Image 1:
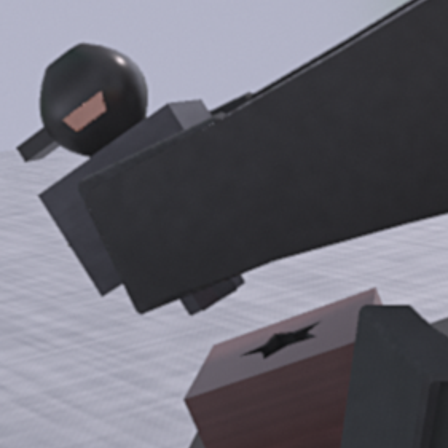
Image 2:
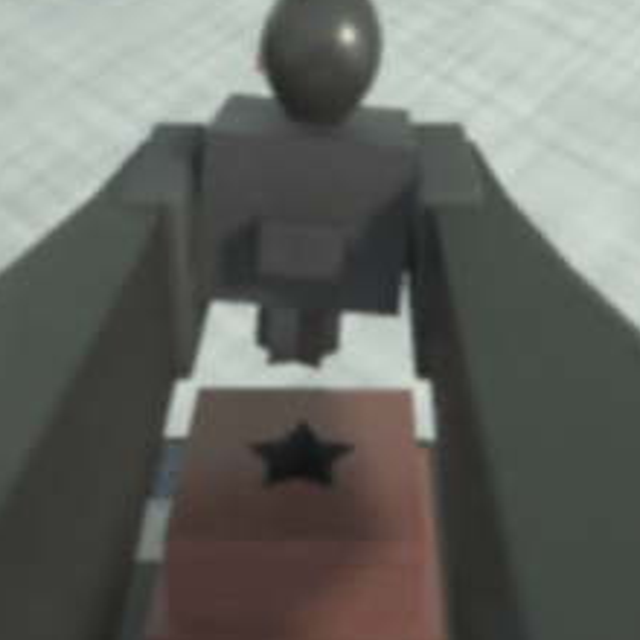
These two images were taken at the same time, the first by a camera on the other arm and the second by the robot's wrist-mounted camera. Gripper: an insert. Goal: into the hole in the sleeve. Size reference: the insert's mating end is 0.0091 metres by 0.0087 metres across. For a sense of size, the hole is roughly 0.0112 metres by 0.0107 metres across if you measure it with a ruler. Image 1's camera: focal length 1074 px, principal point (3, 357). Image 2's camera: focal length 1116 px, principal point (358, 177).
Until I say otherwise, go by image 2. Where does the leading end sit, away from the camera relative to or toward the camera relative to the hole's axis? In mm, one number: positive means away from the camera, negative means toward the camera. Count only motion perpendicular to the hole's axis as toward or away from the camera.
5.8
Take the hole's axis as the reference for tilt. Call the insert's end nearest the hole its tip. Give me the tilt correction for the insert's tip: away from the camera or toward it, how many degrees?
Away from the camera, 10°
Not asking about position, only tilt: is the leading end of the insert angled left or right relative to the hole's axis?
left
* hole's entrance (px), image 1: (282, 341)
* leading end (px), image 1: (218, 300)
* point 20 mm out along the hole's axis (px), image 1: (226, 208)
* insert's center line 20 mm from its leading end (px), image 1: (142, 178)
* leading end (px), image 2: (295, 354)
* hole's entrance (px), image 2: (300, 456)
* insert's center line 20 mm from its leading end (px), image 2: (311, 170)
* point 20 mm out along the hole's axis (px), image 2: (297, 286)
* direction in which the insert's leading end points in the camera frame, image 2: [-0.09, 0.97, 0.23]
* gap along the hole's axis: 8.7 mm
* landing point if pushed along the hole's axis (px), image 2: (296, 423)
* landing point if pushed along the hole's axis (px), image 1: (243, 356)
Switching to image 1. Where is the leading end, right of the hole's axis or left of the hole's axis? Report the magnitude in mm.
left, 5.8 mm
